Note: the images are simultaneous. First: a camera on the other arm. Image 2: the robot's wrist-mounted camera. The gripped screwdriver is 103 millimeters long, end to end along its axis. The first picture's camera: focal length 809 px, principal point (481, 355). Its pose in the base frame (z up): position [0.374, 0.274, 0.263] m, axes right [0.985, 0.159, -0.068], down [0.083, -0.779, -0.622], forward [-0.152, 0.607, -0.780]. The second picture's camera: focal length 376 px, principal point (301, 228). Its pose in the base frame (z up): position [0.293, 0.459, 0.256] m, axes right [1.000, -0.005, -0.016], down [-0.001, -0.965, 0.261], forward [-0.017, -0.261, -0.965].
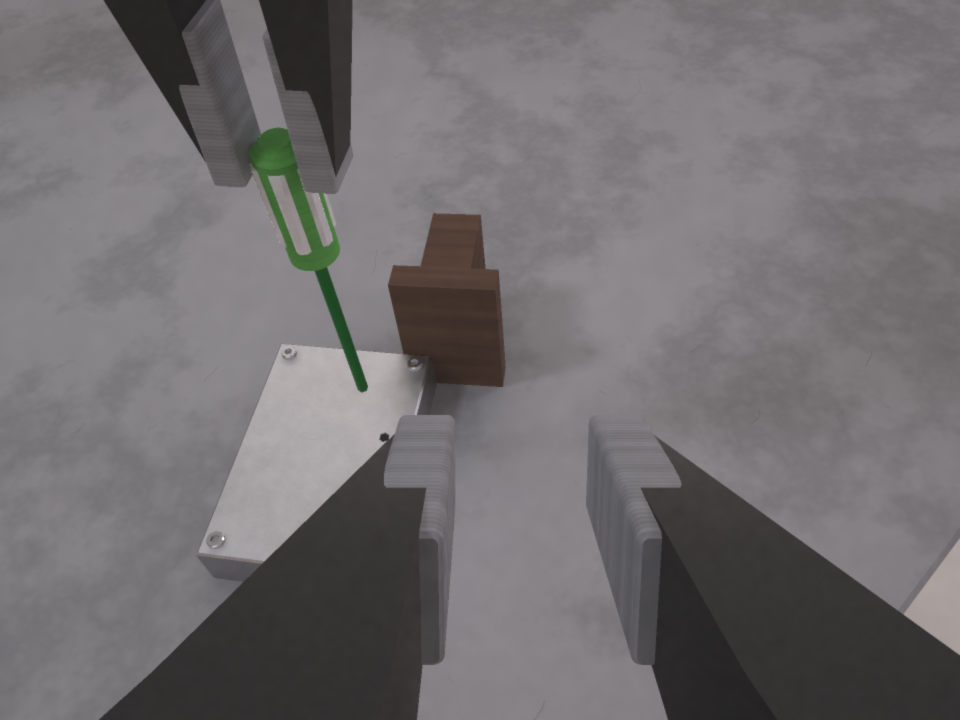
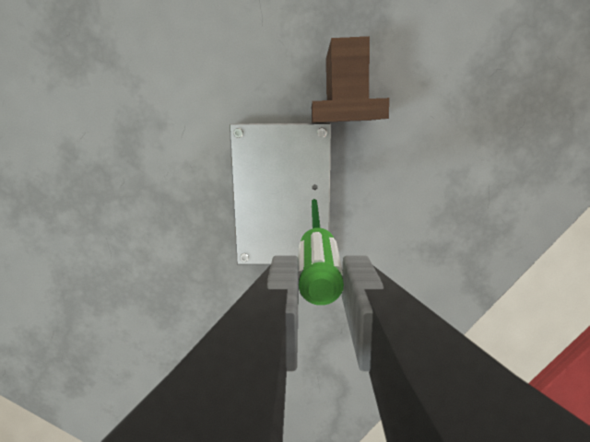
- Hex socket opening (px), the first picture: (384, 437)
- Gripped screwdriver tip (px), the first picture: (363, 388)
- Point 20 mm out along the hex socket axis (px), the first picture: (374, 405)
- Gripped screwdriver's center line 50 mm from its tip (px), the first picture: (328, 290)
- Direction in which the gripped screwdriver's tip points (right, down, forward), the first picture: [0.07, 0.58, 0.81]
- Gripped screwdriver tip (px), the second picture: (314, 201)
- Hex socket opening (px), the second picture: (314, 187)
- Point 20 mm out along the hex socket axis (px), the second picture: (315, 192)
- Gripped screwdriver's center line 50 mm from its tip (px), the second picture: (316, 231)
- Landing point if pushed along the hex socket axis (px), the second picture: (313, 191)
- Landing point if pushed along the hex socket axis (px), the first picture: (379, 443)
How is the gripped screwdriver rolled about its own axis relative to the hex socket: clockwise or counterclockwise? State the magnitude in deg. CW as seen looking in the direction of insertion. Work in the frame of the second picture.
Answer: Can't tell exactly from this view: somewhere between 8 degrees clockwise and 20 degrees counterclockwise. A closer look or another angle would help.
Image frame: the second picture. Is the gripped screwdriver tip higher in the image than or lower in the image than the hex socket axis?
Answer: Lower
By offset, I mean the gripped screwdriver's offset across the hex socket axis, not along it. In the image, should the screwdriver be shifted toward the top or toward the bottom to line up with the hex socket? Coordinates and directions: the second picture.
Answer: Toward the top
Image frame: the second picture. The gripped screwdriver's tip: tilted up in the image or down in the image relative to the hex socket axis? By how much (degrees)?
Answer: Up, 3 degrees
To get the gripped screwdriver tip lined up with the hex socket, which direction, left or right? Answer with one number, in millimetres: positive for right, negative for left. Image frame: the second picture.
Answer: 0.9
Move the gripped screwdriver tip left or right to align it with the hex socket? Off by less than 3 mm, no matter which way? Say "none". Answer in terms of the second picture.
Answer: none
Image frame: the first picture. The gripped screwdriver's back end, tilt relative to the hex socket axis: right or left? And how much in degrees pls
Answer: Left, 1 degree
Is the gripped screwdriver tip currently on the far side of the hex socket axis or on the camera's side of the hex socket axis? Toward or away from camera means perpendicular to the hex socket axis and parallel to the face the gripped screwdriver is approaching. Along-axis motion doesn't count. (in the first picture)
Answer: Camera's side
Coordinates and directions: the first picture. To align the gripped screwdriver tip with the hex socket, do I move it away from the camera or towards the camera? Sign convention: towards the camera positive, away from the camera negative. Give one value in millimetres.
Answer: -2.0
